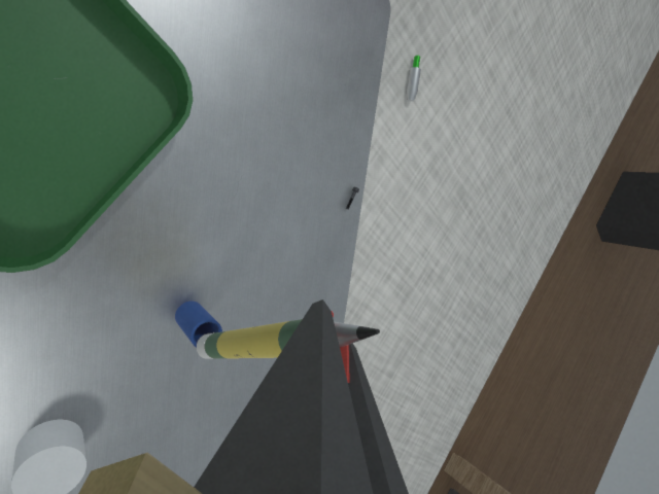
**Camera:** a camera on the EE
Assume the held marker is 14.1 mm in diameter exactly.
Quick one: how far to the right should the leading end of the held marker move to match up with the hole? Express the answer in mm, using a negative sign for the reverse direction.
2.2
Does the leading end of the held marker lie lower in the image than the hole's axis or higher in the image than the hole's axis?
lower
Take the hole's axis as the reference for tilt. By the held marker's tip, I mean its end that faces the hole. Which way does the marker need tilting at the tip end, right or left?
Right
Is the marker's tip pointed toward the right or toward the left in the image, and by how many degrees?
Toward the left, 4.7°
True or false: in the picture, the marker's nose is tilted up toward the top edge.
False
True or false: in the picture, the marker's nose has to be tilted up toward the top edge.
True
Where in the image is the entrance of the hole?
[206, 334]
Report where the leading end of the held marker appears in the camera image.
[207, 346]
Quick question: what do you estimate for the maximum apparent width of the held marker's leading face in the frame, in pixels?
22 px
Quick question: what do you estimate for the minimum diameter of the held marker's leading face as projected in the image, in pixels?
20 px
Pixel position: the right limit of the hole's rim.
[218, 331]
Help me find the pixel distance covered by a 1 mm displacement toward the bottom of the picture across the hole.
1.5
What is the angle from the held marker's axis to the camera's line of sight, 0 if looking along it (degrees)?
19.3°
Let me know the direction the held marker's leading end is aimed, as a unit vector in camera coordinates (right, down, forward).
[-0.59, 0.23, 0.77]
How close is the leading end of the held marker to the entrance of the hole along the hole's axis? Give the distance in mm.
7.8 mm
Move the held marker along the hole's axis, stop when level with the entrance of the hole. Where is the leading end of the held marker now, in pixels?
[203, 341]
